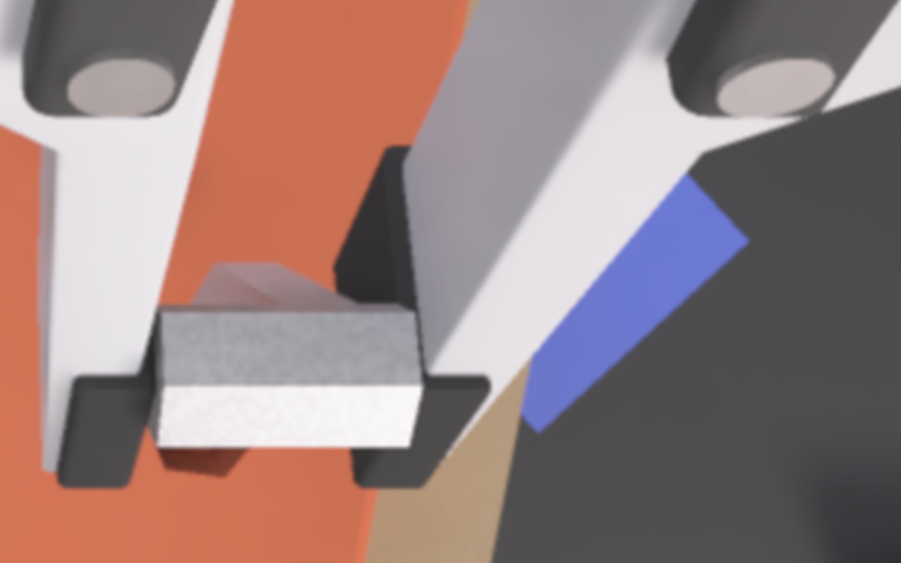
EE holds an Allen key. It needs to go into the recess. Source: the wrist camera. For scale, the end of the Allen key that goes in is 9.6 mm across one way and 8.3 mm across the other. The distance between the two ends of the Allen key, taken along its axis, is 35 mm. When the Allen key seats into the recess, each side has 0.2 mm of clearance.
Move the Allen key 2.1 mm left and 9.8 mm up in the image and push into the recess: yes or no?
No. That move goes the wrong way. Tilt the Allen key's rear end 2° left, pivoting on its tip. Twist it 8° clockwise, as seen from its rear end. Shift the Allen key 2.1 mm left and 9.8 mm down in the image. Then guide it straight in.
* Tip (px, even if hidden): (242, 314)
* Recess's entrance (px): (203, 422)
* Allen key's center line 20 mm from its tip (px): (292, 350)
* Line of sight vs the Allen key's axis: 12°
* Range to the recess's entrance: 15.5 cm
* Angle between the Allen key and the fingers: 33°

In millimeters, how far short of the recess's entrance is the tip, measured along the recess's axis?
Unclear from nearly end-on: roughly 0 to 15 mm. A look from the side would settle it.
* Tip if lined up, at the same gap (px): (212, 436)
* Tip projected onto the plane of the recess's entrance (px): (232, 306)
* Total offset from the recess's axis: 10.0 mm
